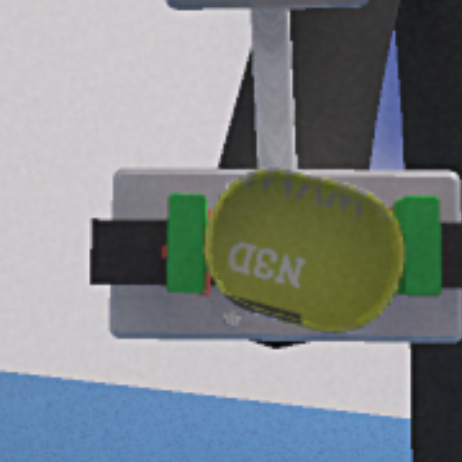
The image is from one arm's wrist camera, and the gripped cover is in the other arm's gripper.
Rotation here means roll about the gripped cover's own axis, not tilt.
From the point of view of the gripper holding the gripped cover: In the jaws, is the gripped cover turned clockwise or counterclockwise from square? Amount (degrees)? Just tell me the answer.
14.5° counterclockwise
